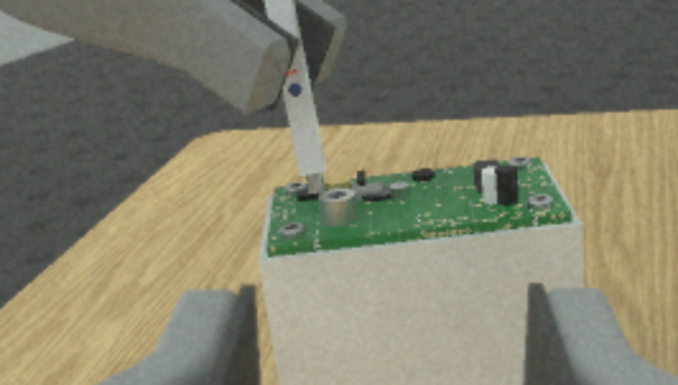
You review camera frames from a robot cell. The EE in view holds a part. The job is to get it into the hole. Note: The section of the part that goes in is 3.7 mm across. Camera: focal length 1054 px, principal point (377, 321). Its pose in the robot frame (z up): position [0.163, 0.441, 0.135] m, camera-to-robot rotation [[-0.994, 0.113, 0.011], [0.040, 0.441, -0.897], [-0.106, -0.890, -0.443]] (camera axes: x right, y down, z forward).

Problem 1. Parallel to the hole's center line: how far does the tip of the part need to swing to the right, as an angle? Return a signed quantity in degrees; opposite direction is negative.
-3
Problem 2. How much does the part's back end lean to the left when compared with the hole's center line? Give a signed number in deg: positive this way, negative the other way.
+3
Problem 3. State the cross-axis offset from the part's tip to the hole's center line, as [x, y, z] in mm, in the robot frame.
[-4.2, 2.6, 0.0]
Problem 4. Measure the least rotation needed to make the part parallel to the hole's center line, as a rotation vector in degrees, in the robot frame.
[-9, -4, 0]
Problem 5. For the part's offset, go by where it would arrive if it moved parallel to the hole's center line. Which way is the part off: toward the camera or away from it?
Away from the camera, 2.8 mm.
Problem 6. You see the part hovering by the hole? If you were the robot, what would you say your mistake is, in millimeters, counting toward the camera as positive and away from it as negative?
-2.8 mm
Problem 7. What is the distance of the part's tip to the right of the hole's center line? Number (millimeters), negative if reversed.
-4.1
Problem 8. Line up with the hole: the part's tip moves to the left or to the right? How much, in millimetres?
right, 4.1 mm
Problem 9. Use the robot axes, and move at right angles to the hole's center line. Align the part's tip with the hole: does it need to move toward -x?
yes
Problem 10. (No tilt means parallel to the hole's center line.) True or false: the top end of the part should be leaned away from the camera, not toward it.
False
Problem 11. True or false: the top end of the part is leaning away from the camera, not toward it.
True
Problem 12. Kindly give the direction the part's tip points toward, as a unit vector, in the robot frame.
[-0.07, 0.16, -0.99]
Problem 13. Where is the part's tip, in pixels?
(317, 191)
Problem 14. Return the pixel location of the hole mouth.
(336, 195)
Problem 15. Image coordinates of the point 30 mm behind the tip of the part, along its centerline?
(289, 51)
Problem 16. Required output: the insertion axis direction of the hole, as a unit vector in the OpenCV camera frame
[0.11, 0.89, 0.44]
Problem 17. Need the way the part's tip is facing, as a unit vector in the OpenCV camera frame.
[0.18, 0.94, 0.30]
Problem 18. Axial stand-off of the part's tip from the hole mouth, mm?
0.5 mm
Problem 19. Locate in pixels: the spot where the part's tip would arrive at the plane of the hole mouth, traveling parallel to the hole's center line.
(317, 193)
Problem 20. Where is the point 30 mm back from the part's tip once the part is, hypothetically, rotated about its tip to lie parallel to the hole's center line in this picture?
(298, 52)
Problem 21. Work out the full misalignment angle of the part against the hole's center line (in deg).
10 degrees
